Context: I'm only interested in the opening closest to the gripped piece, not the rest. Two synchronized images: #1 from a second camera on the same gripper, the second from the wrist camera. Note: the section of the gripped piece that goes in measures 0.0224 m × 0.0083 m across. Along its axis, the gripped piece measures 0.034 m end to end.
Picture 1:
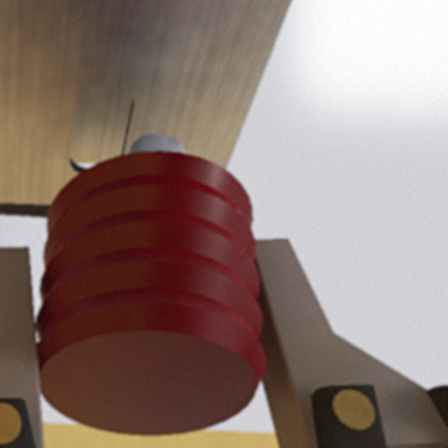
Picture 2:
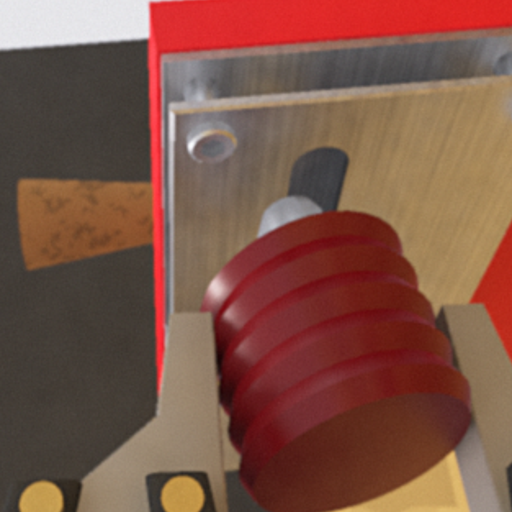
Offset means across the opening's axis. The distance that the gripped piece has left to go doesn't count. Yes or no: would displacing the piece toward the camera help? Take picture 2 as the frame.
No
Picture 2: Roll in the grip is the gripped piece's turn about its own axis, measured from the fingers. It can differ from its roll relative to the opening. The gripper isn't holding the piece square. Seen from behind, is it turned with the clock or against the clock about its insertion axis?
It's turned with the clock.
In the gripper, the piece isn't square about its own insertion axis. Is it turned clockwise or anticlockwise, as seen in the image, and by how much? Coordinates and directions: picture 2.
clockwise, 4°
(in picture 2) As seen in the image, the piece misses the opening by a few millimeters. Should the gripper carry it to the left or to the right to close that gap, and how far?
To the right, 6.4 mm
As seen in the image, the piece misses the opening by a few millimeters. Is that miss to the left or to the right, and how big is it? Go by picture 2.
To the left, 6.4 mm
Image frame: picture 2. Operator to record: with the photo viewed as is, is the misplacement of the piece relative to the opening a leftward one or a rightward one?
Leftward
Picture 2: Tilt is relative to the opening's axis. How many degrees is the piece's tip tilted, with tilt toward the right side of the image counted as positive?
-5°
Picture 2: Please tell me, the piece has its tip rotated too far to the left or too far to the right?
Too far to the left.
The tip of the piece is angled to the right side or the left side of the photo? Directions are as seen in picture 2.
It is angled to the left side.
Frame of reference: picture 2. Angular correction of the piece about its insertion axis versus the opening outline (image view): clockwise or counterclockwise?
counterclockwise
